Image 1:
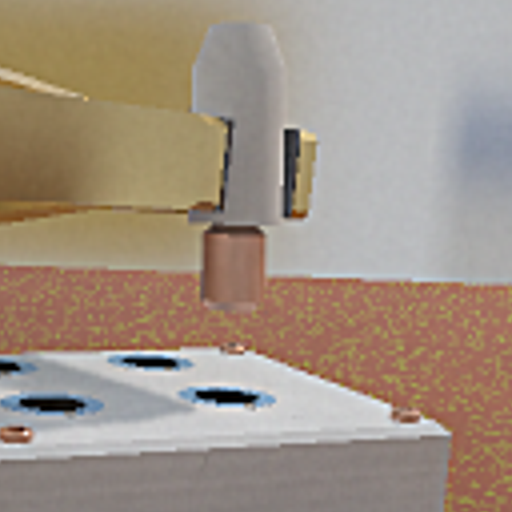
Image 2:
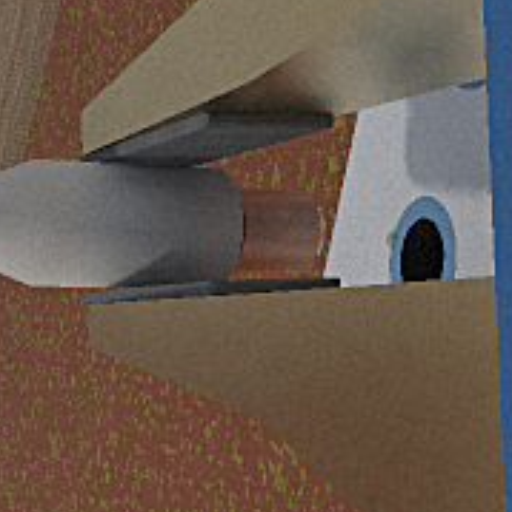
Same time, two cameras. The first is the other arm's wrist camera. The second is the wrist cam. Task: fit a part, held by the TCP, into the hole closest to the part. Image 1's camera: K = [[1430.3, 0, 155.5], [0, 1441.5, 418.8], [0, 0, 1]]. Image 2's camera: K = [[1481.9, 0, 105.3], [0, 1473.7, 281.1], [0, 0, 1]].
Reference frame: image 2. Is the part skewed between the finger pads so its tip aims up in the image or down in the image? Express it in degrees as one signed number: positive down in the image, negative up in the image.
2
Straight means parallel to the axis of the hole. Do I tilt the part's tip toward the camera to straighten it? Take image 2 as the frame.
Yes.
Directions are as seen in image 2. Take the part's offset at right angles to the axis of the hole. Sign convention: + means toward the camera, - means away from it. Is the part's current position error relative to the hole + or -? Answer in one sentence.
The error is -.
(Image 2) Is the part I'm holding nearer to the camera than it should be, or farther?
It's farther than it should be.
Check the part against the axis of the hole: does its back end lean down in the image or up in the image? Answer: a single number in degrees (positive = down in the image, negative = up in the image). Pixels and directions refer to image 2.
2
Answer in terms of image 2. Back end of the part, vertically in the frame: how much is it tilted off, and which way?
2°, down
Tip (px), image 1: (231, 310)
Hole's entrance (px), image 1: (226, 396)
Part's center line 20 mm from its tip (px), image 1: (235, 187)
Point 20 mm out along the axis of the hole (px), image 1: (234, 279)
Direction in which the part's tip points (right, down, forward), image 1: [-0.02, 0.99, 0.14]
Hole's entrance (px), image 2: (421, 259)
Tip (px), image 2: (310, 232)
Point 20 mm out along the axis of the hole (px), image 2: (285, 251)
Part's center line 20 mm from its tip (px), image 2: (172, 227)
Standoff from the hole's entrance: 15 mm
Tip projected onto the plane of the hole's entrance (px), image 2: (413, 239)
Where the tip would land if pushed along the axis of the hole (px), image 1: (226, 401)
